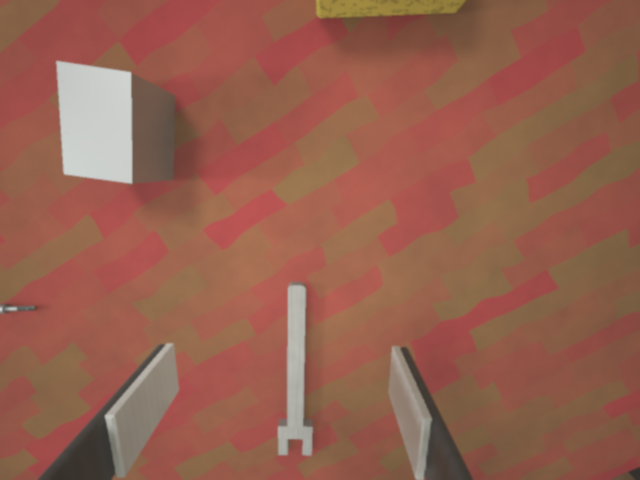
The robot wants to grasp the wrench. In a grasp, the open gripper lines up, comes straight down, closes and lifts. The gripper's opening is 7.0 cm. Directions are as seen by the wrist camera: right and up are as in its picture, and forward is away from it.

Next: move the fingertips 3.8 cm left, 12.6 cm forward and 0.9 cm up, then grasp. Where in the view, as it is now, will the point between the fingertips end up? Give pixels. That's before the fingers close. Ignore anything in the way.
(254, 284)

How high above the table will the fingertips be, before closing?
0.3 cm

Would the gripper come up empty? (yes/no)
yes

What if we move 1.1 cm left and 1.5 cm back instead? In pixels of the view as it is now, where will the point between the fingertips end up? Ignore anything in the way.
(238, 390)

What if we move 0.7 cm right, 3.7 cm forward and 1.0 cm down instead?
(309, 353)

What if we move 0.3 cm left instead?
(276, 367)
